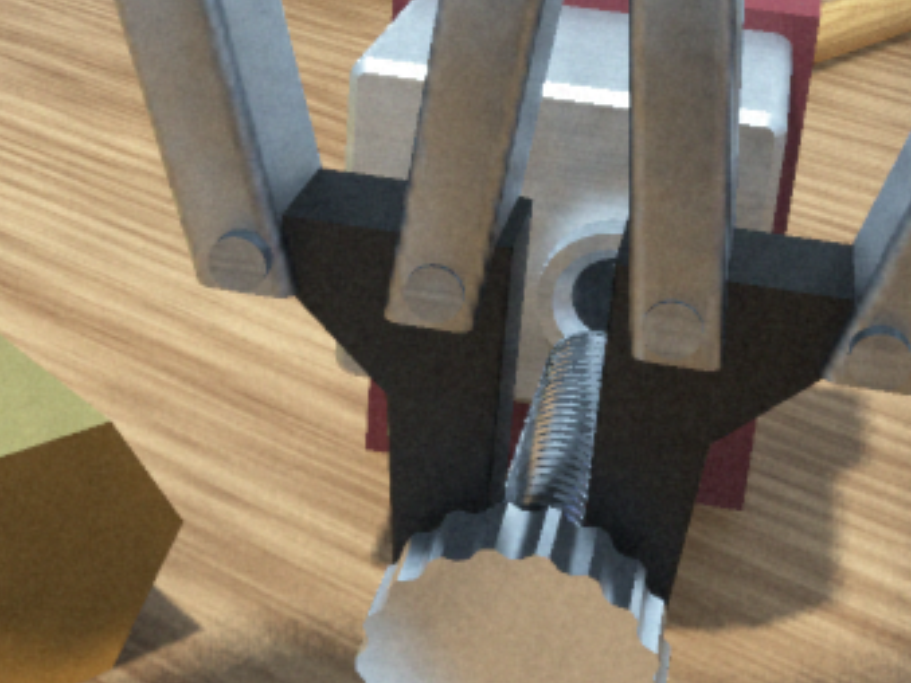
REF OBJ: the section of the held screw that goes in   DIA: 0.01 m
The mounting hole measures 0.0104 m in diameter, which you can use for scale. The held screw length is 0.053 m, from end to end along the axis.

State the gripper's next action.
Move the held screw 2 mm away from the camera. Then push it straight in.
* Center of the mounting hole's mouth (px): (612, 305)
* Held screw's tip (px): (591, 370)
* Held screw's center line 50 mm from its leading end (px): (515, 657)
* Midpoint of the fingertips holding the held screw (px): (531, 608)
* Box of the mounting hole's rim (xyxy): [569, 265, 656, 345]
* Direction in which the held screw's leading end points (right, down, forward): [0.15, -0.35, 0.92]
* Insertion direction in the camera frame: [0.16, -0.36, 0.92]
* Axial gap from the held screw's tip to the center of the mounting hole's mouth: 21 mm
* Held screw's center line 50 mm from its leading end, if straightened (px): (509, 657)
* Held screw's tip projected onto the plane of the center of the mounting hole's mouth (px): (614, 290)
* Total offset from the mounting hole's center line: 2 mm
